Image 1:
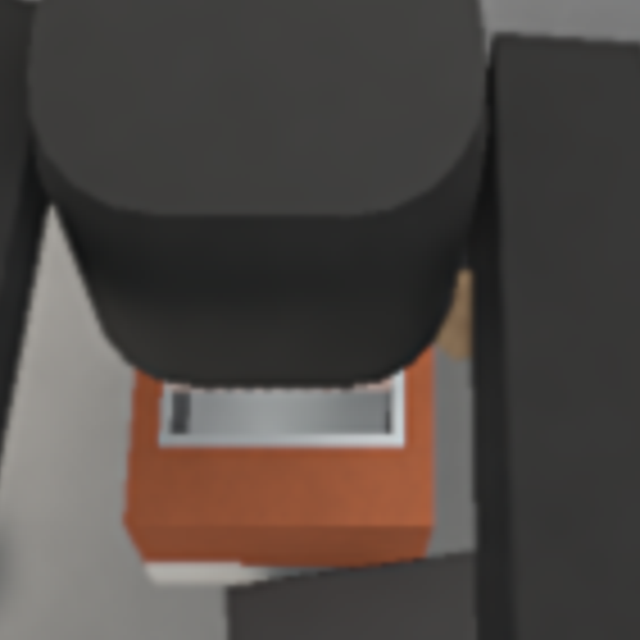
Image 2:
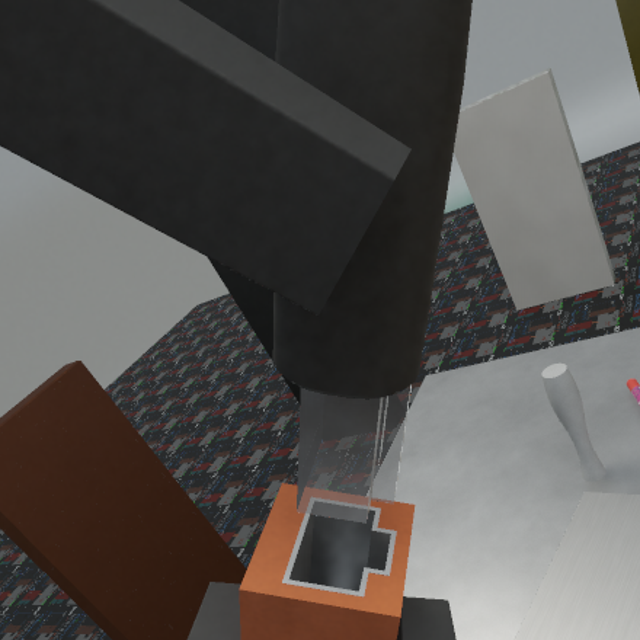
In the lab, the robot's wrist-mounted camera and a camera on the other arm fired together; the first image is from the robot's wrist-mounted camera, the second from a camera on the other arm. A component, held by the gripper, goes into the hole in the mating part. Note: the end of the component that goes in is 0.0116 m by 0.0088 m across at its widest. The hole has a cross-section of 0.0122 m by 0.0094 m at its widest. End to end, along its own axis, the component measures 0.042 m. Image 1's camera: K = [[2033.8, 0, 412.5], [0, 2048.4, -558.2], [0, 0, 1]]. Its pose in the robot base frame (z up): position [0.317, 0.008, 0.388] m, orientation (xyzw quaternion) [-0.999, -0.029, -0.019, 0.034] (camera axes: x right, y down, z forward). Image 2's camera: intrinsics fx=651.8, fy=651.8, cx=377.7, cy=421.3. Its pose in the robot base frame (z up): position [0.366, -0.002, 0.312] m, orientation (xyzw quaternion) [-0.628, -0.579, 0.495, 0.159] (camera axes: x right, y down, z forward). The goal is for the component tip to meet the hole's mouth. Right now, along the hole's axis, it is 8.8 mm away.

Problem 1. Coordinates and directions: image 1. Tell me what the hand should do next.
It's lined up and straight, so guide it straight in.
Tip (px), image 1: x=280, y=323
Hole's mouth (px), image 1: x=284, y=363
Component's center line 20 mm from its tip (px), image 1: x=272, y=218
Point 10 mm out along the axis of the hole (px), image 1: x=280, y=321
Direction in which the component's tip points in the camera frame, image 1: [-0.03, 0.58, 0.81]
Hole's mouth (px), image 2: x=335, y=543
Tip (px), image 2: x=342, y=480
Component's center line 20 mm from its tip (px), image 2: x=357, y=296
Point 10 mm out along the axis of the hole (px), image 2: x=341, y=471
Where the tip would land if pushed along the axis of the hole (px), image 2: x=336, y=543
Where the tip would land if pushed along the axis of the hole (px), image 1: x=283, y=359
